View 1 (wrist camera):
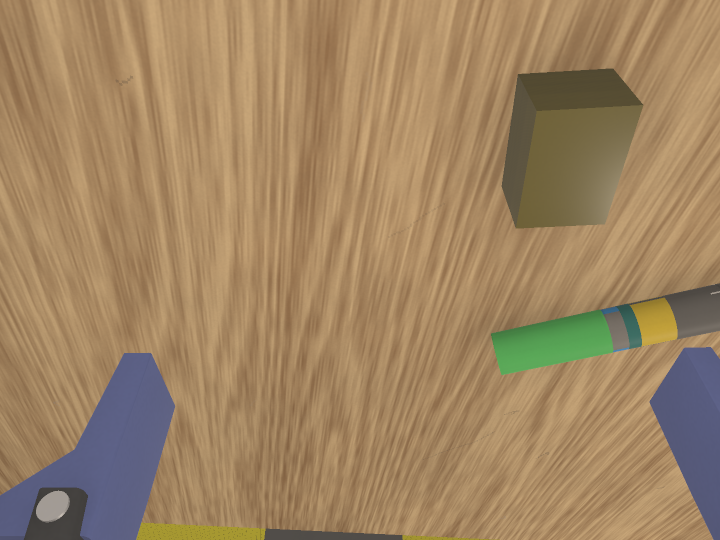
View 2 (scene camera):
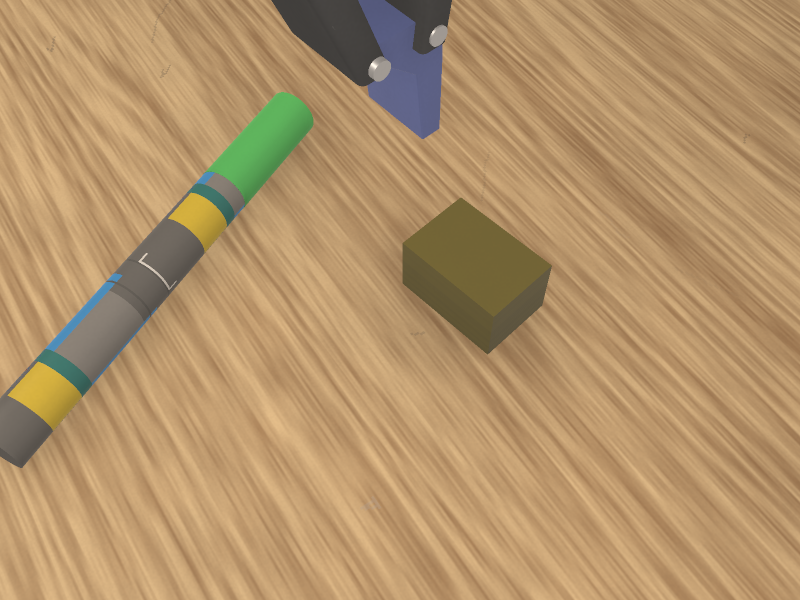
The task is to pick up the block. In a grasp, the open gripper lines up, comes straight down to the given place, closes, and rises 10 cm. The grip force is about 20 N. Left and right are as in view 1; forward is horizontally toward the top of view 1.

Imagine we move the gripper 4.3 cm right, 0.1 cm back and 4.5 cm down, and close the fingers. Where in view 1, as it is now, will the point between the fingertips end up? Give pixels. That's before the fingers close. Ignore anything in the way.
(560, 242)

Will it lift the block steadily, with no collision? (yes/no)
no

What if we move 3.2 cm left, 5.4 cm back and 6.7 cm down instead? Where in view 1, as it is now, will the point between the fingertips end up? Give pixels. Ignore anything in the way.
(304, 312)

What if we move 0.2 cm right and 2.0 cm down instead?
(416, 306)

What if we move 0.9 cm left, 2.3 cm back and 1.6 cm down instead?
(367, 379)

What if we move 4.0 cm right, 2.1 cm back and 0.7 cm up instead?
(585, 458)
